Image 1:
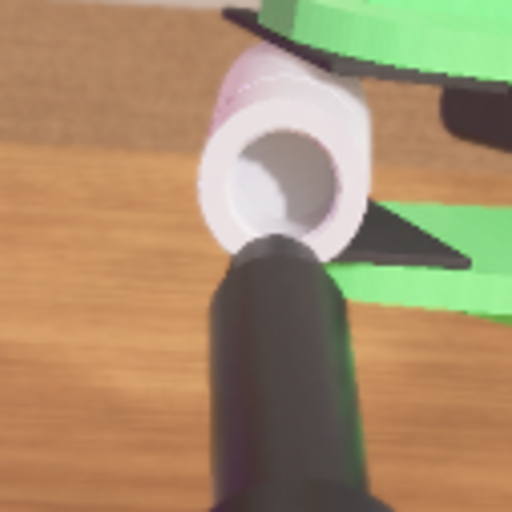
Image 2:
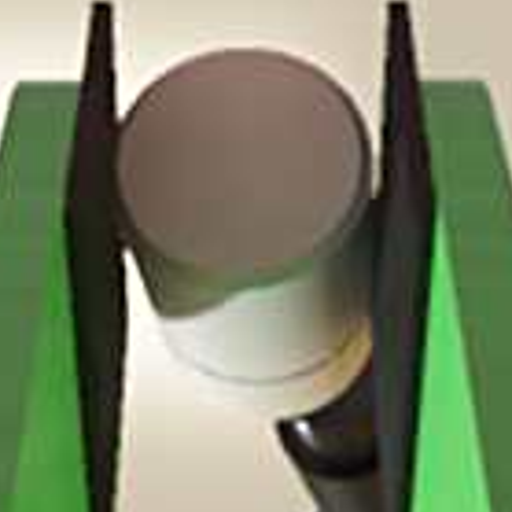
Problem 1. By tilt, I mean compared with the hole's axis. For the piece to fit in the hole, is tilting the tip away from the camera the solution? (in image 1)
Yes

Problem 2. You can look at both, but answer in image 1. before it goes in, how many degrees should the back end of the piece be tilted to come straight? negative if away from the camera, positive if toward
+9°

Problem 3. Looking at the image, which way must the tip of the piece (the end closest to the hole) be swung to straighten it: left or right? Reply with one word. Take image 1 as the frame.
right

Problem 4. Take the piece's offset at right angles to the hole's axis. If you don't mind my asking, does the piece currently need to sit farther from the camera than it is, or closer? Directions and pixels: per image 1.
closer

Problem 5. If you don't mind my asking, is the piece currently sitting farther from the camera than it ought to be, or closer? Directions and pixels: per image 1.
farther

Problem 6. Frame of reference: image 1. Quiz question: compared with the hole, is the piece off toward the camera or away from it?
Away from it
